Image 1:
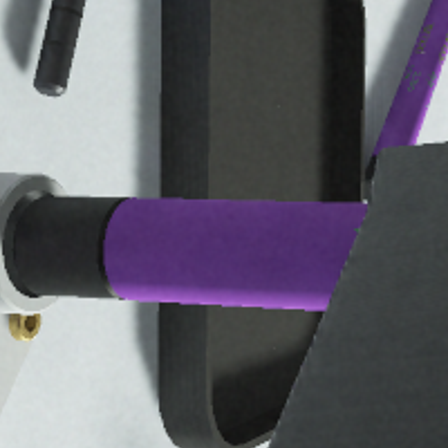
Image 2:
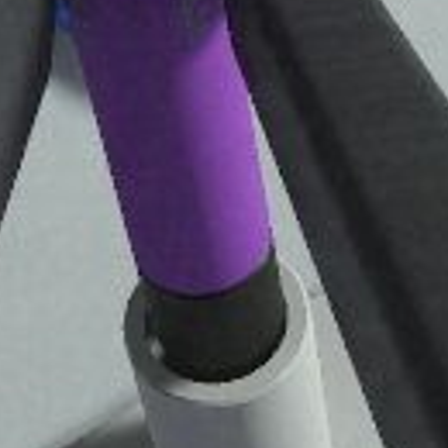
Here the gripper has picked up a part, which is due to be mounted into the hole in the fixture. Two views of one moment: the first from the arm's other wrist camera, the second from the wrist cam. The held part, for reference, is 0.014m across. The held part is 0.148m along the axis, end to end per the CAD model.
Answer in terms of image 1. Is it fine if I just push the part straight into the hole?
Yes. It's lined up and straight, so push it straight in.
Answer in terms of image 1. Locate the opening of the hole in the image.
(38, 243)
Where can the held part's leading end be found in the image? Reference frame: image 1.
(41, 245)
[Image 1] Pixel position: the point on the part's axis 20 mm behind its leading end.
(167, 250)
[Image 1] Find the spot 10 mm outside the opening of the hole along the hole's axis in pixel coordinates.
(100, 246)
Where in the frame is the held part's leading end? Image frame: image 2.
(218, 314)
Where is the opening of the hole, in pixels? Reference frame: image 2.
(215, 317)
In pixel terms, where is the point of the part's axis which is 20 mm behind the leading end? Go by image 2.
(193, 200)
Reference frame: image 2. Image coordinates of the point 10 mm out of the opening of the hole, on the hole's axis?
(204, 263)
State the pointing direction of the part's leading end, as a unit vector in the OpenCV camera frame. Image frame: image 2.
[0.15, 0.74, 0.66]
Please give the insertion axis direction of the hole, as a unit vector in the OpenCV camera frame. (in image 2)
[0.15, 0.74, 0.66]
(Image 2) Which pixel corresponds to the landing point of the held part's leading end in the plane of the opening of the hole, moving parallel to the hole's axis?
(218, 315)
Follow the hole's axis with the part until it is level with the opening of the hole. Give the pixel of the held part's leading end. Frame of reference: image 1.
(39, 245)
